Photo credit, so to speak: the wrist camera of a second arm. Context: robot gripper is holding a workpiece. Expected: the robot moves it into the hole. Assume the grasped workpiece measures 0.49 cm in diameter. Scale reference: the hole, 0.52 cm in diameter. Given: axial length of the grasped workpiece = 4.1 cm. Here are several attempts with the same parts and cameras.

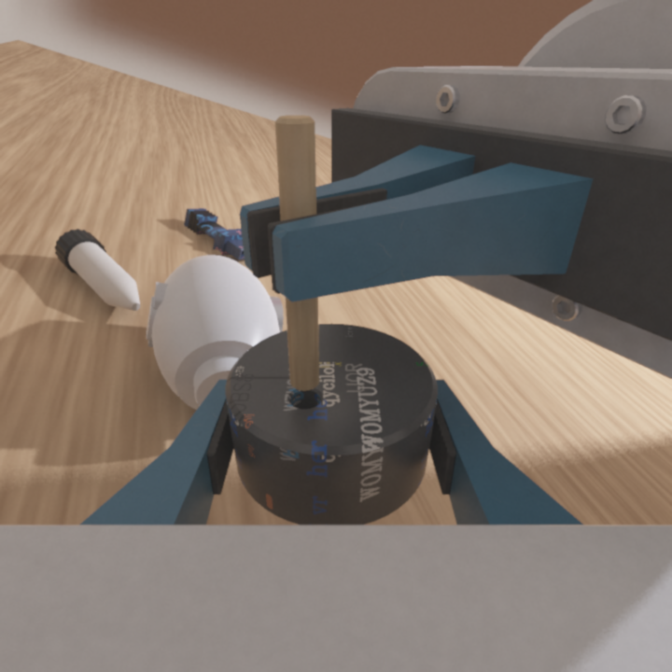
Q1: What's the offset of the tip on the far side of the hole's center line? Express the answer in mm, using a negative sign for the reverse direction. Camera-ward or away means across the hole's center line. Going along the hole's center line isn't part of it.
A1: 0.0
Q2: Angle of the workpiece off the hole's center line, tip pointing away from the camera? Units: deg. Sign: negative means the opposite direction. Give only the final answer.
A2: 0
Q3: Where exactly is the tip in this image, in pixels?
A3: [304, 383]

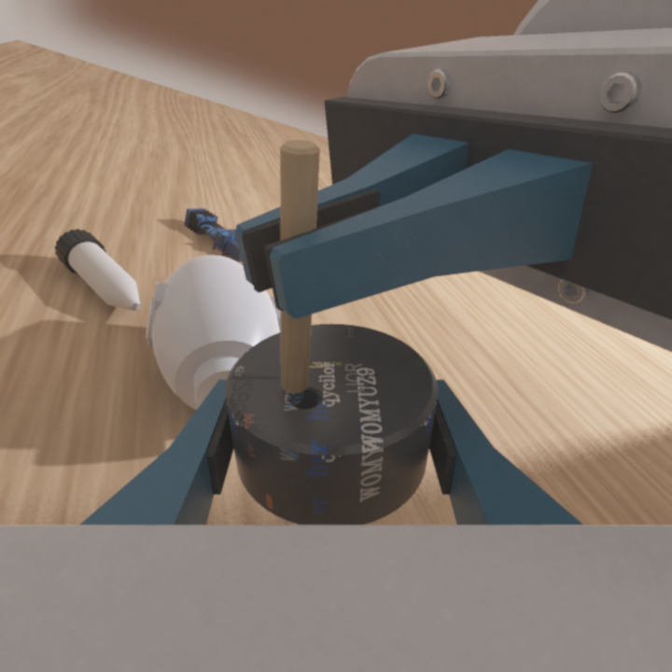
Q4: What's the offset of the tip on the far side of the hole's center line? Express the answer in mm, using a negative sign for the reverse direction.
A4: +3.0
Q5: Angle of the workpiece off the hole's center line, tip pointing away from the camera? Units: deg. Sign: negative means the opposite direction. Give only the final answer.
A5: +6
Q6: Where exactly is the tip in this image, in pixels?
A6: [294, 385]

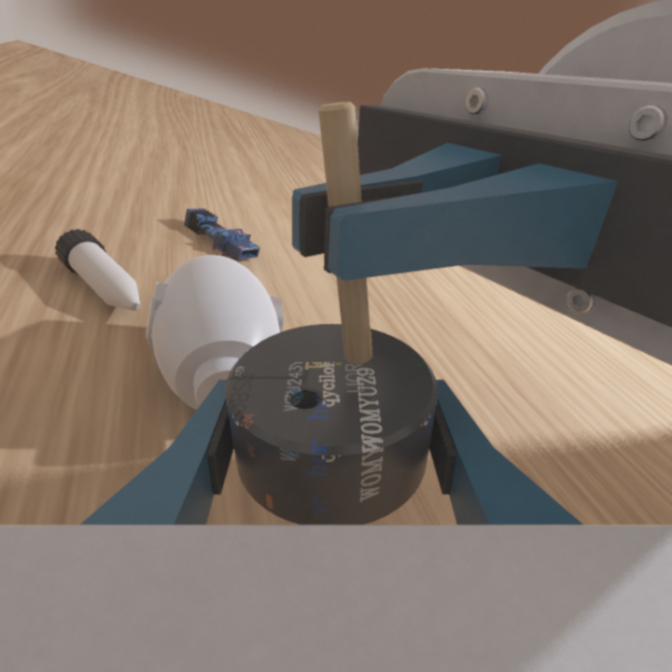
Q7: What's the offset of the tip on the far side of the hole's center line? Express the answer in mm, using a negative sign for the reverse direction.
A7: +5.9
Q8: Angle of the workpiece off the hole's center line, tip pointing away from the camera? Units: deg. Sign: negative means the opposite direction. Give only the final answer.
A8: -1
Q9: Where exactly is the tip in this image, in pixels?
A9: [358, 358]

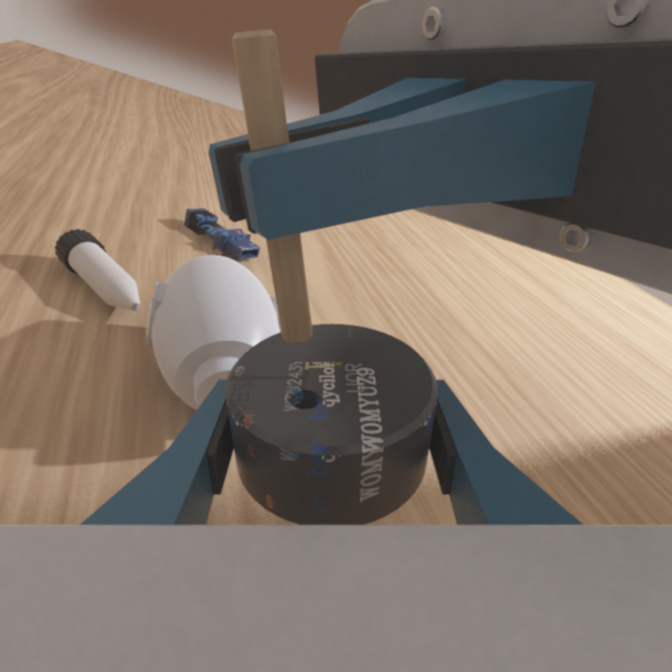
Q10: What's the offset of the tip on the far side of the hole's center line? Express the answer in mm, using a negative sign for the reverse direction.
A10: +0.8
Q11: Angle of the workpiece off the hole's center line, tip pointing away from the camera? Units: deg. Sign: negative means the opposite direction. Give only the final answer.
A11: +2
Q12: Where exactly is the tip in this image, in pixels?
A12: [297, 337]
